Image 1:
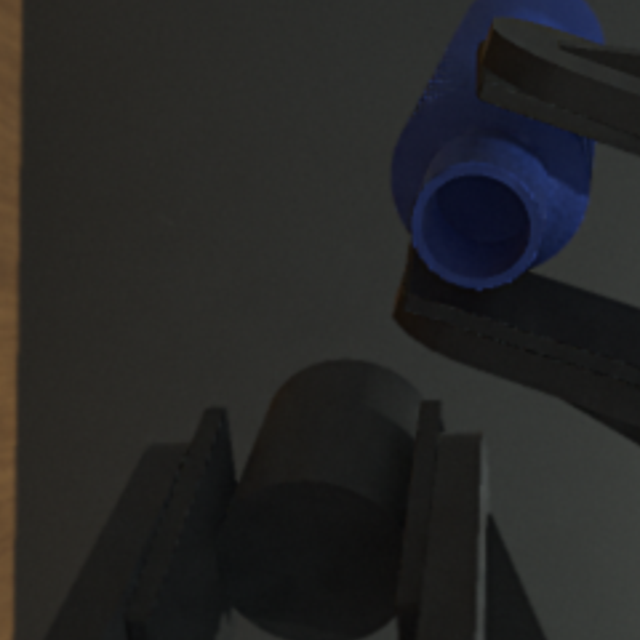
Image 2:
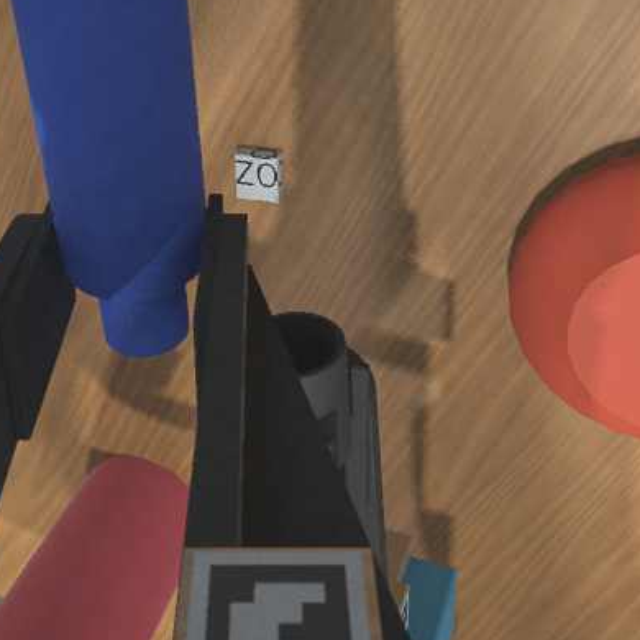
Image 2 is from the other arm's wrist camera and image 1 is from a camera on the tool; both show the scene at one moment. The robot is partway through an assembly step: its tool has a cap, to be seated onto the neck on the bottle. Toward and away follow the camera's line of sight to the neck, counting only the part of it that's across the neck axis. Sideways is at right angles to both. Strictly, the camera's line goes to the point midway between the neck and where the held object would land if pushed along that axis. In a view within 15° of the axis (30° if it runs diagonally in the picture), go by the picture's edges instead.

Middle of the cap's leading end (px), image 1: [352, 435]

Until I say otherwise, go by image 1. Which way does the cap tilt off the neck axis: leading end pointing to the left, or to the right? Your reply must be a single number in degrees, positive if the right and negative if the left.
-2

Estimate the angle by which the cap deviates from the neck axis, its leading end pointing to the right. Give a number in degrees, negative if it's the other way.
-2

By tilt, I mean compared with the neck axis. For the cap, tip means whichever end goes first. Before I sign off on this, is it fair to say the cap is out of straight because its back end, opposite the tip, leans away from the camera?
Yes

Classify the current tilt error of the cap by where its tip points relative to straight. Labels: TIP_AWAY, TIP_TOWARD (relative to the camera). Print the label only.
TIP_TOWARD
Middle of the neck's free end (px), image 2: [147, 329]
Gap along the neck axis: 9 mm

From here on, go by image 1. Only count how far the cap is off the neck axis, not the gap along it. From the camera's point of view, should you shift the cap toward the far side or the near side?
The near side
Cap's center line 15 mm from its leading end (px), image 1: [331, 506]
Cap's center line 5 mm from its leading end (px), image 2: [294, 363]
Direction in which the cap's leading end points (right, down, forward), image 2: [-0.08, -0.86, -0.50]

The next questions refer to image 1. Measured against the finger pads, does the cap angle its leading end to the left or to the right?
Right
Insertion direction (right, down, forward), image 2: [-0.04, -0.84, -0.54]
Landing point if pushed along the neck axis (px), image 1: [365, 402]
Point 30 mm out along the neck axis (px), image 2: [164, 448]
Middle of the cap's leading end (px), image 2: [292, 343]
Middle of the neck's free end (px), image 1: [476, 227]
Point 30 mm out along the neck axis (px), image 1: [443, 330]
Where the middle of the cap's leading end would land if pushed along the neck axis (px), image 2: [291, 306]
